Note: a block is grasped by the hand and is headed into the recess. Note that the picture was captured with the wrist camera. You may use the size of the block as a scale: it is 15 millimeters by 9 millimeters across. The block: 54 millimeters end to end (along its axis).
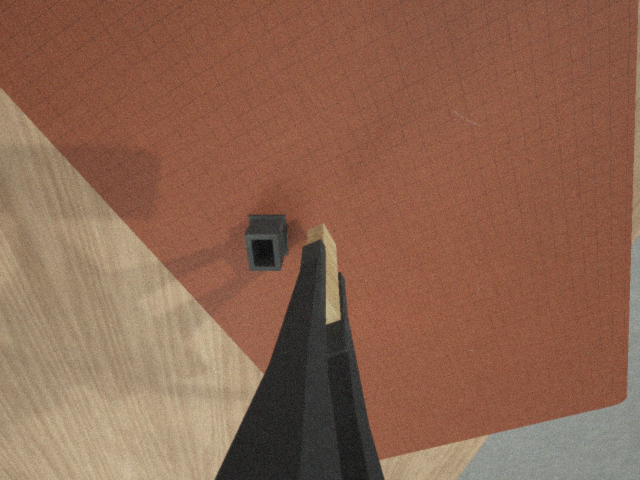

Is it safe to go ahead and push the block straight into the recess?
Not yet. Tilt the block's rear end 2 degrees closer to the camera, pivoting on its tip. Roll it 27 degrees clockwise, as seen from its rear end. Shift the block 29.9 mm left and 17.7 mm farther from the camera. Then guide it straight in.
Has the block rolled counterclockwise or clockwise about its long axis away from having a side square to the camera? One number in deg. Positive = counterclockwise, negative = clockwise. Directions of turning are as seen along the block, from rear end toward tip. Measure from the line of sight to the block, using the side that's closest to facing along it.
+27
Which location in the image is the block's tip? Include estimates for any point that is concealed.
(322, 236)
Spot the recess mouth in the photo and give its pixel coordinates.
(263, 253)
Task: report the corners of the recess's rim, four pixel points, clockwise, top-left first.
(250, 239), (272, 239), (275, 266), (254, 266)
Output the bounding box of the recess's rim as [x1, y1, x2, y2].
[250, 239, 275, 266]
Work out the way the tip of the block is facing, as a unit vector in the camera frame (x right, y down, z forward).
[0.00, -0.51, 0.86]
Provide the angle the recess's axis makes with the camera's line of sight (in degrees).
35 degrees
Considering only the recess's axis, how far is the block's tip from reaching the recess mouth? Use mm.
0.5 mm
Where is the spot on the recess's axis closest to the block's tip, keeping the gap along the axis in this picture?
(263, 253)
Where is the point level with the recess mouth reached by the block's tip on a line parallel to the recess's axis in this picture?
(322, 236)
